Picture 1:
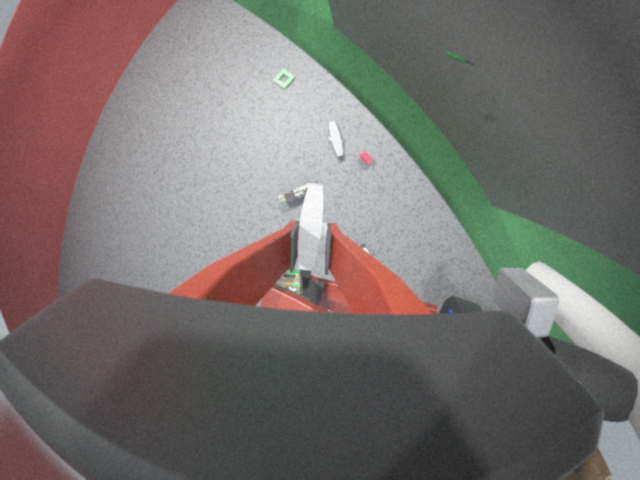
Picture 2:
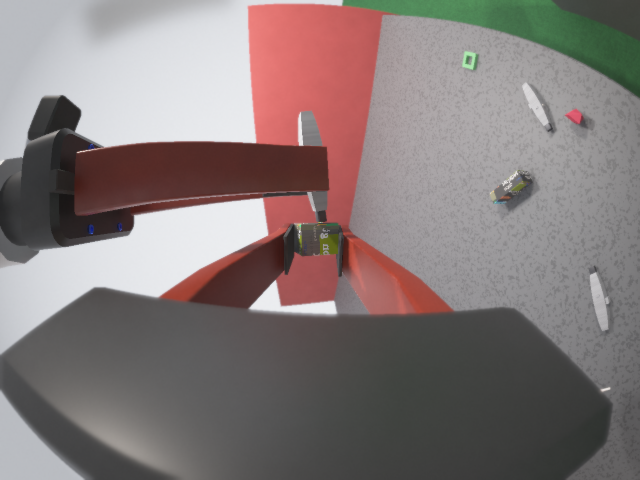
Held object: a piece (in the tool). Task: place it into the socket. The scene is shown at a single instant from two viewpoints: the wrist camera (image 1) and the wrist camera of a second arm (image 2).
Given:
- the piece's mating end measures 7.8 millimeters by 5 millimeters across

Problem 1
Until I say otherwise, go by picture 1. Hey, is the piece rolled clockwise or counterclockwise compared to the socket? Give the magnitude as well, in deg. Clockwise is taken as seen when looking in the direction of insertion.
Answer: Clockwise, 2.8°
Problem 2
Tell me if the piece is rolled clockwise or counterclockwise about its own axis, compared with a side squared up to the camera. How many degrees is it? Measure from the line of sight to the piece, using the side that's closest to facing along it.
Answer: Hard to tell from this view: probably between 9.0° clockwise and 33.0° counterclockwise. I'd look again from closer, or from another side.
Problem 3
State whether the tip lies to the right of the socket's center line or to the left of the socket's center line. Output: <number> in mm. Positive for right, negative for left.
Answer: +11
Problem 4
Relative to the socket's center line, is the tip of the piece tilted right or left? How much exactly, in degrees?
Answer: Left, 4.6°
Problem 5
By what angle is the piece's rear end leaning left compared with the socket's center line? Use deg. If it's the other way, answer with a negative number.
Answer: -4.6
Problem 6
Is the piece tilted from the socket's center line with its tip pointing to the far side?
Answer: Yes
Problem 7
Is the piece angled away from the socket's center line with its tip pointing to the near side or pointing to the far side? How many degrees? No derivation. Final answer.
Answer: Far side, 9.1°
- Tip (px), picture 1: (305, 275)
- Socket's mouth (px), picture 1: (289, 275)
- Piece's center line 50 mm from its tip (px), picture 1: (313, 207)
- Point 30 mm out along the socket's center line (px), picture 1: (289, 234)
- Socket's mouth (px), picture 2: (316, 222)
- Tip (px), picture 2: (321, 221)
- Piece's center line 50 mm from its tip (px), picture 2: (308, 136)
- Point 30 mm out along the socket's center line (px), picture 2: (315, 175)
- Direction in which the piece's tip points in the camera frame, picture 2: [0.15, 0.97, 0.20]
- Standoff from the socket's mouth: 1 mm
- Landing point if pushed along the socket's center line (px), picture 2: (321, 222)
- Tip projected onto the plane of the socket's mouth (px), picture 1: (305, 276)
